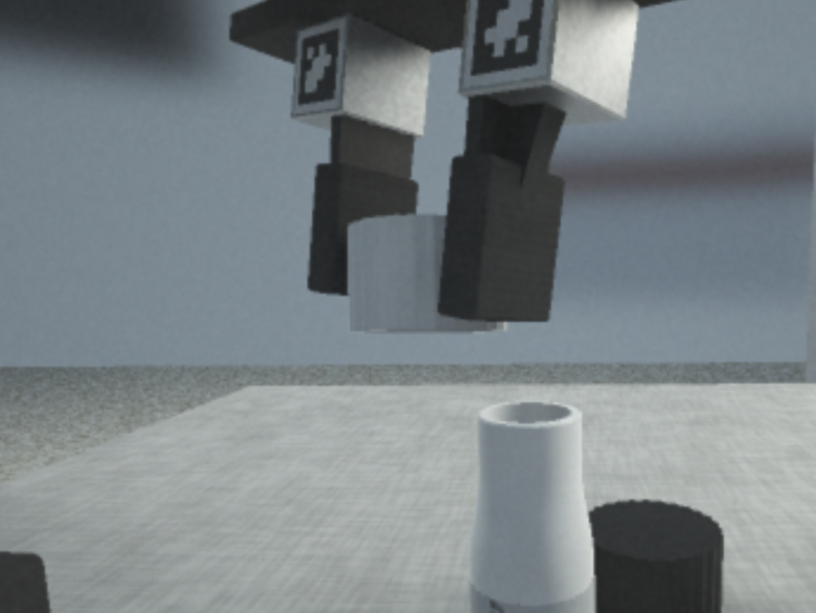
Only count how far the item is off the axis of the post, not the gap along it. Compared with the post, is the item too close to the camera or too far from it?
Too close
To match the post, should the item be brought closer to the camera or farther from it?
Farther
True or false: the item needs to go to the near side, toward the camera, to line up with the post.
False
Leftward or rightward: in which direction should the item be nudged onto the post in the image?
Rightward
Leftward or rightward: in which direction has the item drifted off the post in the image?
Leftward
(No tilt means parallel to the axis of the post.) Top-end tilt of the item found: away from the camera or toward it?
The top end is tilted 7.3° away from the camera.
